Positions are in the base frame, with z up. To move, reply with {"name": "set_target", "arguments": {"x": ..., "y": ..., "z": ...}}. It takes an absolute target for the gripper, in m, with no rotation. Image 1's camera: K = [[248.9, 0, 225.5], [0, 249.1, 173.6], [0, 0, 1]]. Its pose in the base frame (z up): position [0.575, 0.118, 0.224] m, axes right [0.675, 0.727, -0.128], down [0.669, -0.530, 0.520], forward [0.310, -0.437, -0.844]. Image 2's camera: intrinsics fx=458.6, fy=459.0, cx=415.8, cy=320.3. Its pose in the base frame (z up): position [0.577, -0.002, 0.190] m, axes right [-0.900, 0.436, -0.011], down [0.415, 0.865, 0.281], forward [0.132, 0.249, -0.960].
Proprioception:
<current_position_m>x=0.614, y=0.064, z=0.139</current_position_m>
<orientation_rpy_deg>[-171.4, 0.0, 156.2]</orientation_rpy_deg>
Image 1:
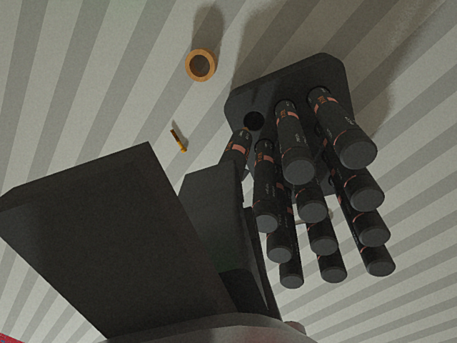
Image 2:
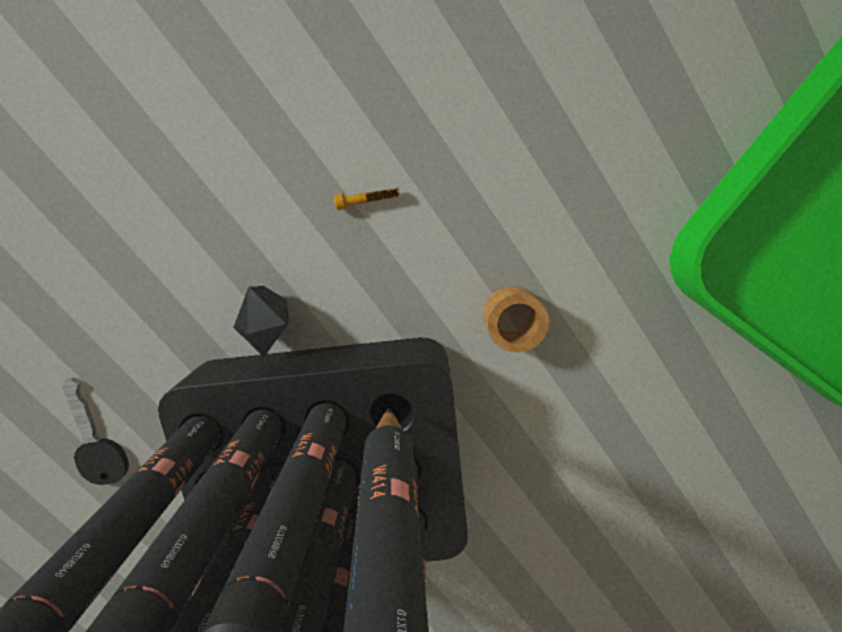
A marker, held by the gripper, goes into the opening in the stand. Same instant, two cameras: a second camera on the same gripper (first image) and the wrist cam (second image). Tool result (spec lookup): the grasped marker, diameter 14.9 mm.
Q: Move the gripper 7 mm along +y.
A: {"name": "set_target", "arguments": {"x": 0.614, "y": 0.071, "z": 0.139}}
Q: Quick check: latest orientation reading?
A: [-171.4, 0.0, 156.2]
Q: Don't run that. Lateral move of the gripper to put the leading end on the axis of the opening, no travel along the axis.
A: {"name": "set_target", "arguments": {"x": 0.616, "y": 0.070, "z": 0.139}}
